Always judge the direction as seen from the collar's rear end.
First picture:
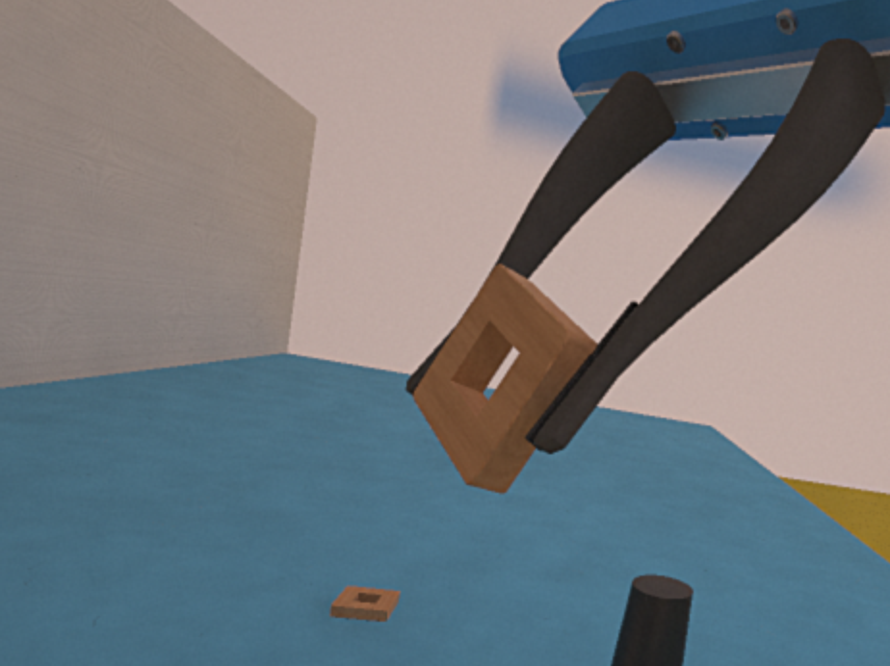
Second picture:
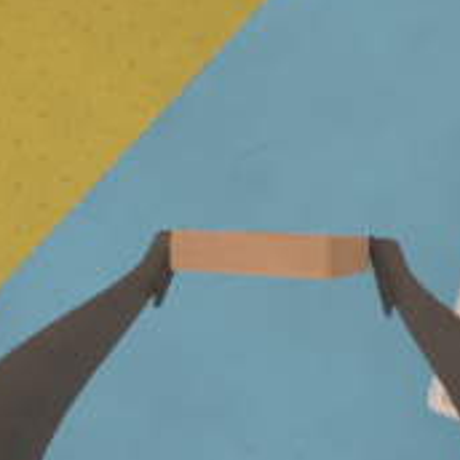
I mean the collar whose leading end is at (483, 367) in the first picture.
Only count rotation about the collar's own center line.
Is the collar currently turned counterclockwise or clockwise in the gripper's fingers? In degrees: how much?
19 degrees counterclockwise
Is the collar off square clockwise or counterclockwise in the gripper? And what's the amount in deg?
19 degrees counterclockwise
